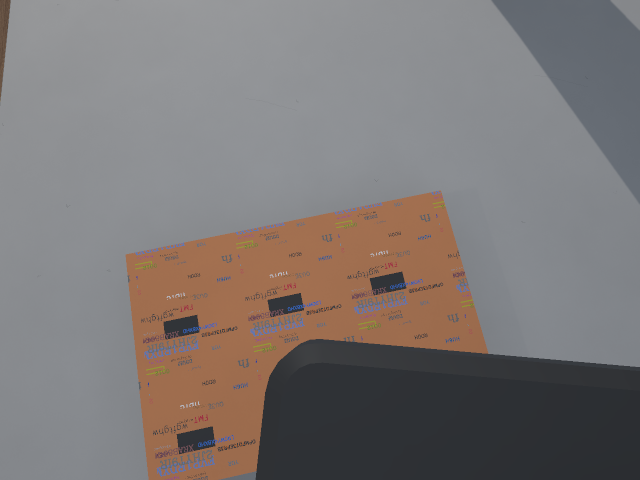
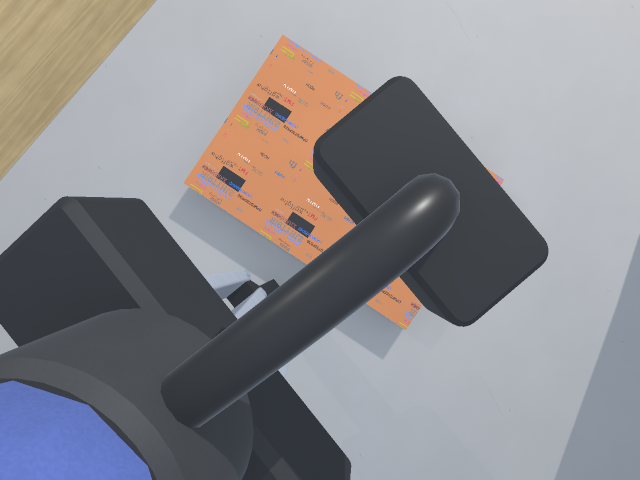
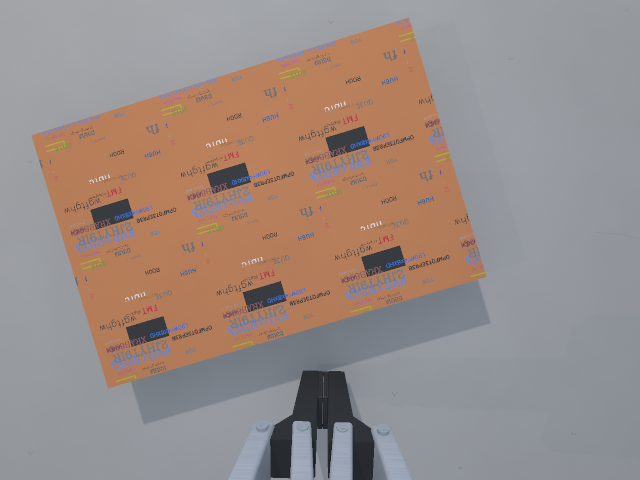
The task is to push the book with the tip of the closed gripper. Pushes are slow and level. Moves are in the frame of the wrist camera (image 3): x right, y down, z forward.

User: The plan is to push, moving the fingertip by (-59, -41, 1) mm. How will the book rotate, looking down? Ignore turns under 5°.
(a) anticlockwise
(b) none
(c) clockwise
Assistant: c
